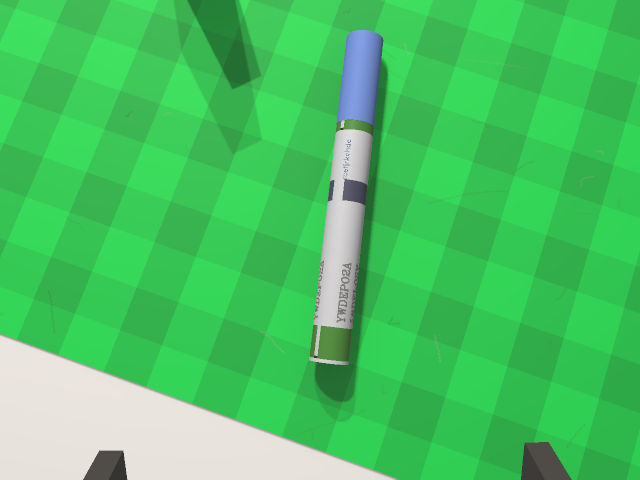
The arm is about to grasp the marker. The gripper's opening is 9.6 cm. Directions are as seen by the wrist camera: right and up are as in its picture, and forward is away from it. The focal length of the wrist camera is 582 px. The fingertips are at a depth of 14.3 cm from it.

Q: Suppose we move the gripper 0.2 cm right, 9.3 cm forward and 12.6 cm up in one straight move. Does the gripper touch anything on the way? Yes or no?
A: No
